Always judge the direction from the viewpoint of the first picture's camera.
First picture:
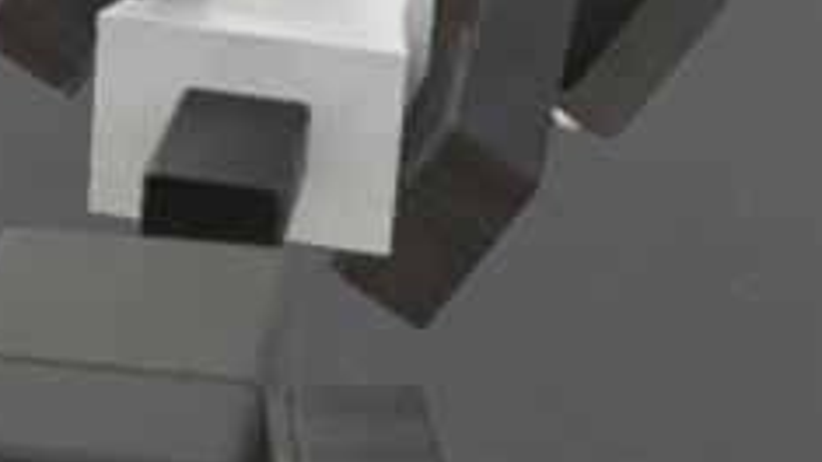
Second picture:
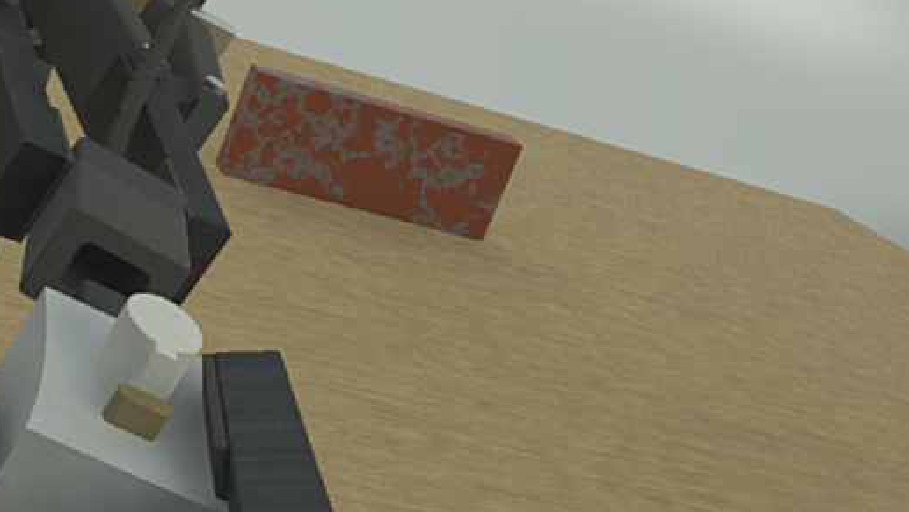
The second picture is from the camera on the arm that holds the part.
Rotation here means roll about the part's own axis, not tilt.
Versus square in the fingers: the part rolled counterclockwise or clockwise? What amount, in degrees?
counterclockwise, 29.0°
